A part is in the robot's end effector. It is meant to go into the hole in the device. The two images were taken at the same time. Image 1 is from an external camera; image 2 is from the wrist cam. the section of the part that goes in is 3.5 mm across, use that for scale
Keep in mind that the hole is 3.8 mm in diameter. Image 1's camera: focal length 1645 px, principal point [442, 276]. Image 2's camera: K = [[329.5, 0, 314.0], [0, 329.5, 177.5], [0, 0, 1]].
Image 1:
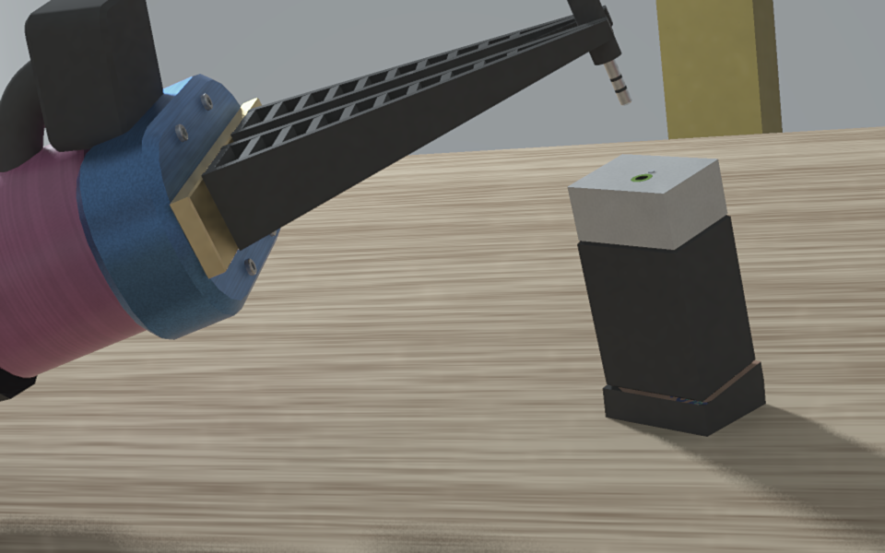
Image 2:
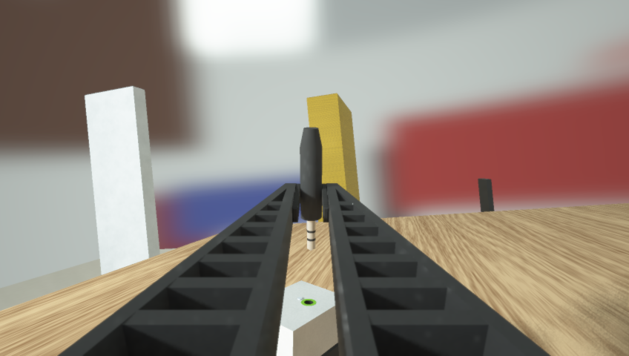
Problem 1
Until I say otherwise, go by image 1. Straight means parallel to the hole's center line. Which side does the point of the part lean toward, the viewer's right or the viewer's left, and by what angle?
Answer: The viewer's right, 12°
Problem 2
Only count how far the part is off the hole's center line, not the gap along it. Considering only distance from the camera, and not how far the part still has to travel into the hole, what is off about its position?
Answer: It is too close to the camera
